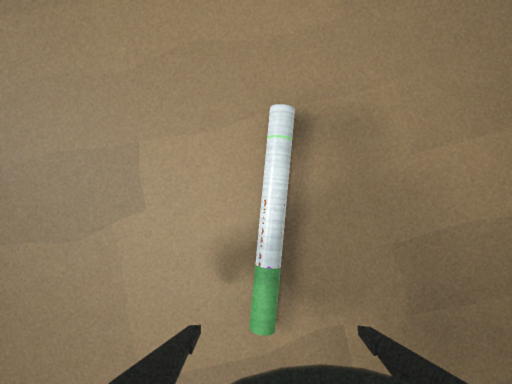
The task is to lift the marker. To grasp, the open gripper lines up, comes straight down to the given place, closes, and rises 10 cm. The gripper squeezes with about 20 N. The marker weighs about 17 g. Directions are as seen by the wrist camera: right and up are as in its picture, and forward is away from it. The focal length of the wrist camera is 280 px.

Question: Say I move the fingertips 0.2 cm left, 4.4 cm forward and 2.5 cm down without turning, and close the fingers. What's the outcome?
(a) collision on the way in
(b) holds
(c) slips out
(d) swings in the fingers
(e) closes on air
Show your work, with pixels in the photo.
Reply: Open fingertips: (211, 334) and (330, 335)
Their height above the table: 0.5 cm
Way in: clear.
Between the pads: nothing. They close 0.2 cm to the side of it.
Answer: e
